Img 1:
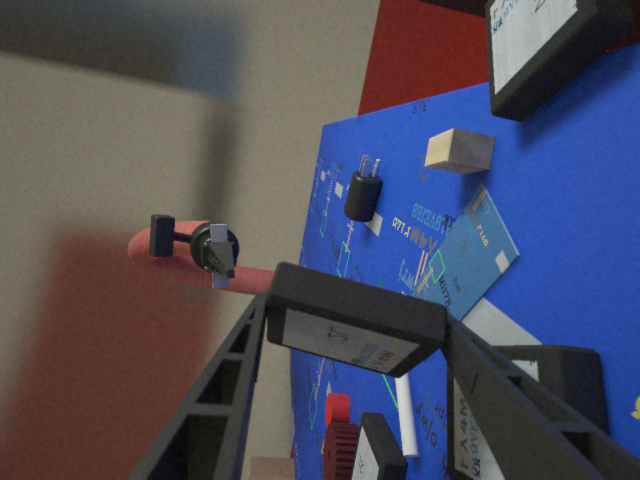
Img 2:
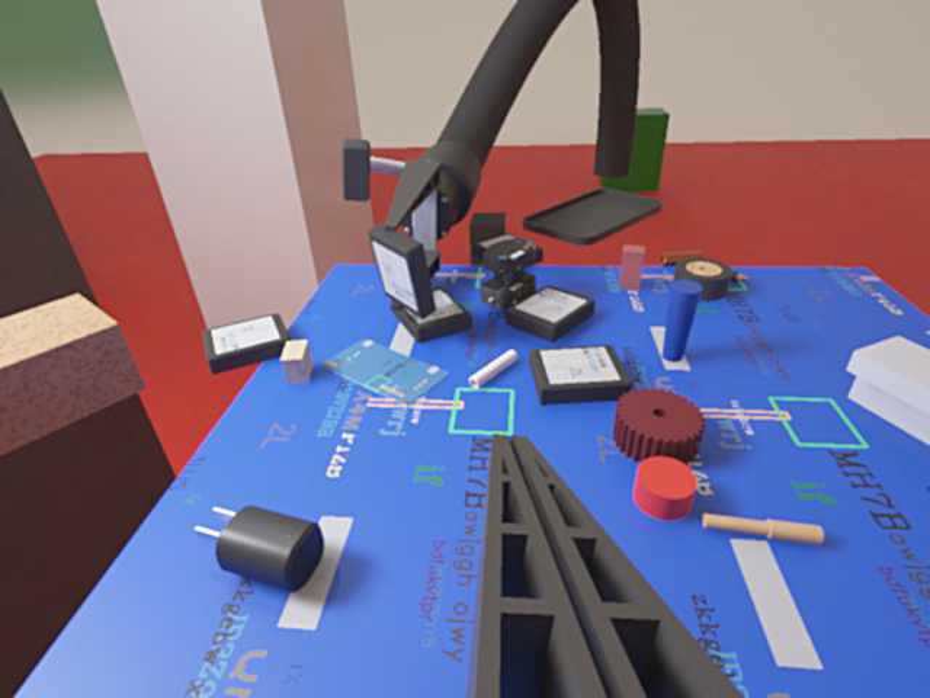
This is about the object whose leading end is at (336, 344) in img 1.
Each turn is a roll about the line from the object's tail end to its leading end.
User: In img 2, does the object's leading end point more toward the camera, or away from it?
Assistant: toward

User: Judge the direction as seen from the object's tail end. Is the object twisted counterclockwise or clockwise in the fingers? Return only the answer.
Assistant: clockwise
